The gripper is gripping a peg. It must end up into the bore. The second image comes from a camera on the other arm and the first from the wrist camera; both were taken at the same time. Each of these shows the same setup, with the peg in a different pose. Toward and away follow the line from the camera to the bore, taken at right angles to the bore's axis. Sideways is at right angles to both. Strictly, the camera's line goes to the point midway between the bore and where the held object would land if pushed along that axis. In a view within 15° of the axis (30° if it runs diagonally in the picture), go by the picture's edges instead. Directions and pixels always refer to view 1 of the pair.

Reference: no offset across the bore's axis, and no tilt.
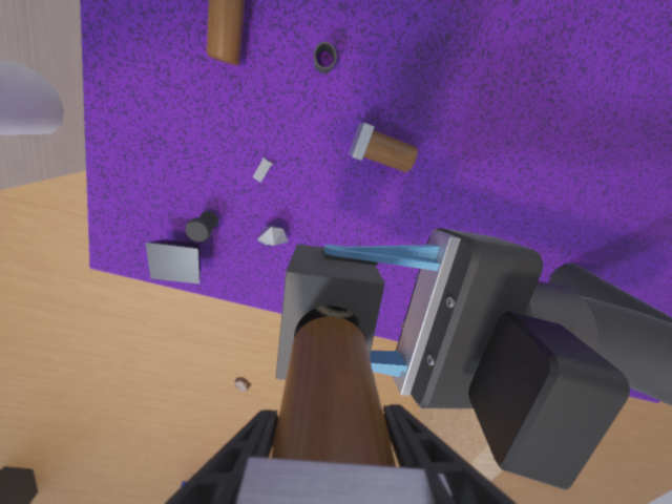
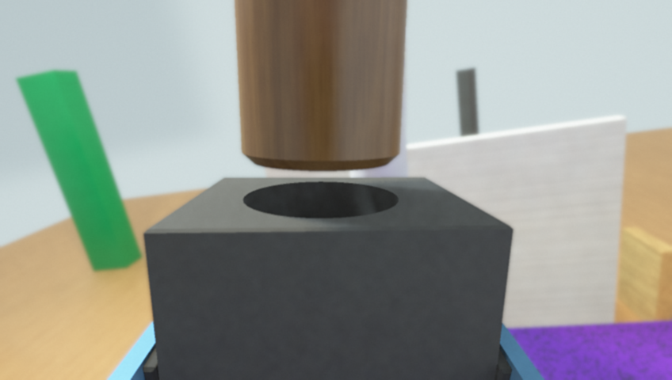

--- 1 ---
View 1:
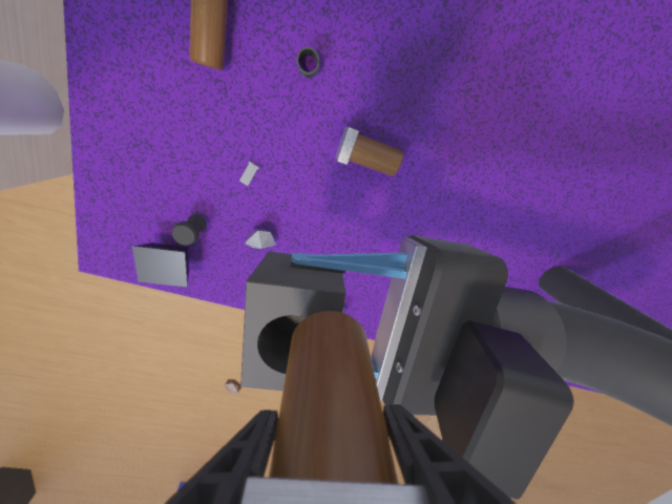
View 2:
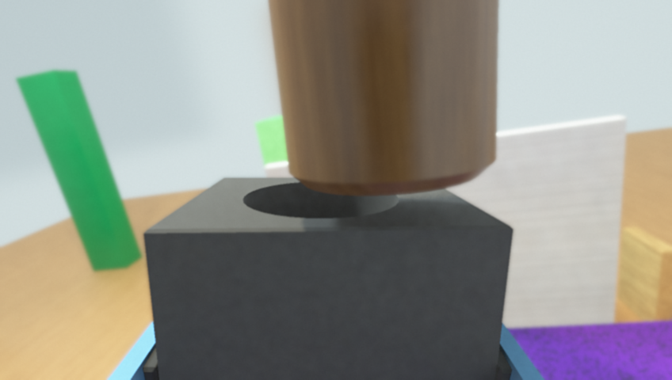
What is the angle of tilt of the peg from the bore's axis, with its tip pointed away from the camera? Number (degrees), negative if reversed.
-6
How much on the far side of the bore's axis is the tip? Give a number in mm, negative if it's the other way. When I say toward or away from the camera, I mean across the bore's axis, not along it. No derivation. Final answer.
-9.3

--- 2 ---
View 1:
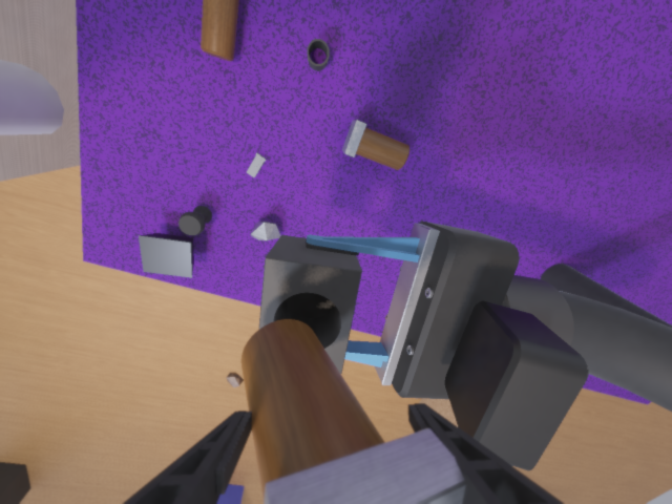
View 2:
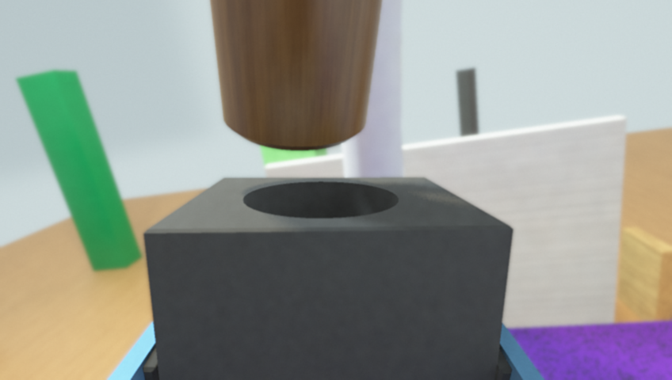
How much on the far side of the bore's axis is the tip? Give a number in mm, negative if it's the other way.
5.8

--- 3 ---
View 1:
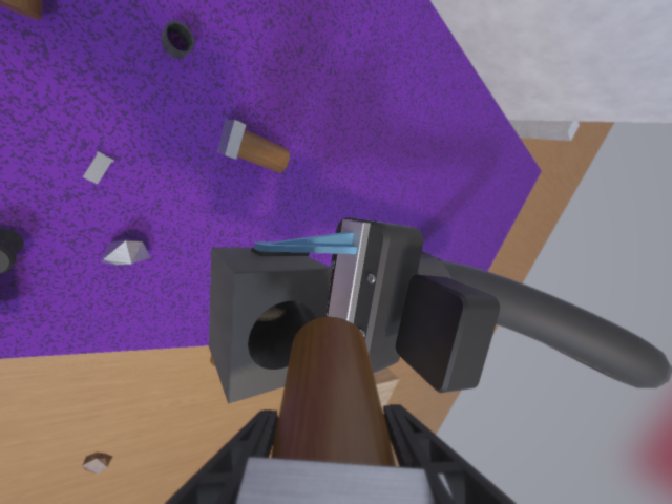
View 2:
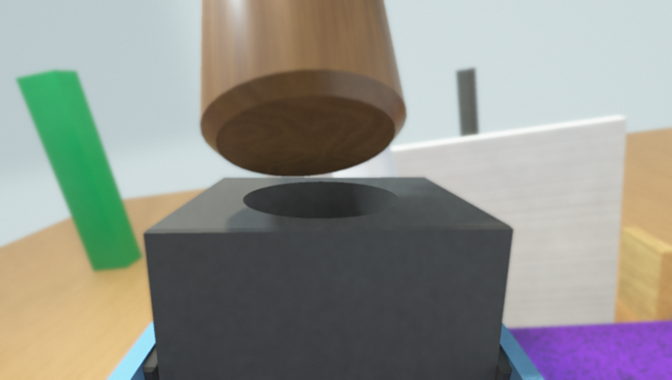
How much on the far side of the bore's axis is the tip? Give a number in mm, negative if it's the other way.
11.7

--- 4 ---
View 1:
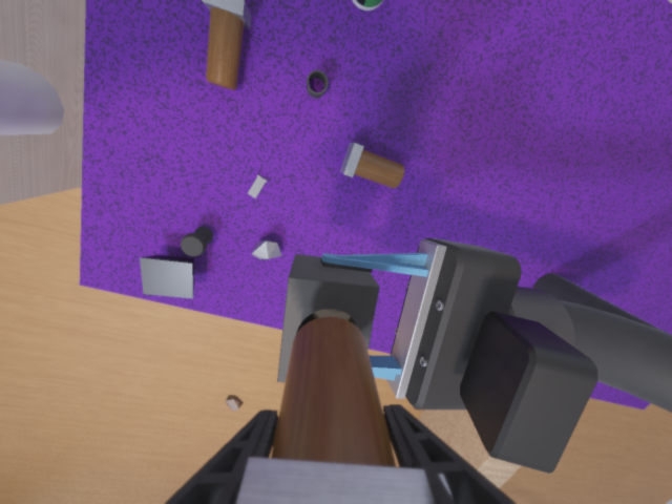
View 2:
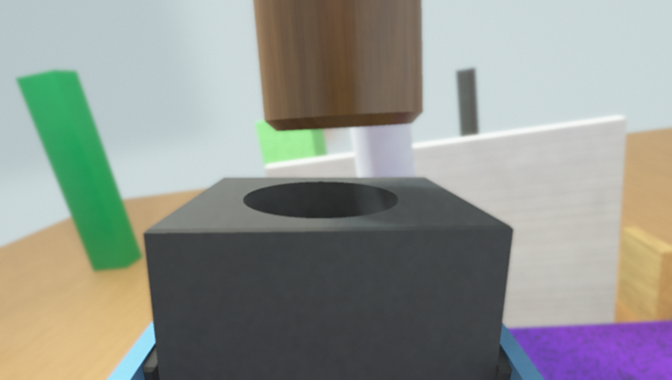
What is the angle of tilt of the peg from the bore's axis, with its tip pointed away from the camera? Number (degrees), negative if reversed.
-3
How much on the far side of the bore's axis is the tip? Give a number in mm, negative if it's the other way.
-4.4
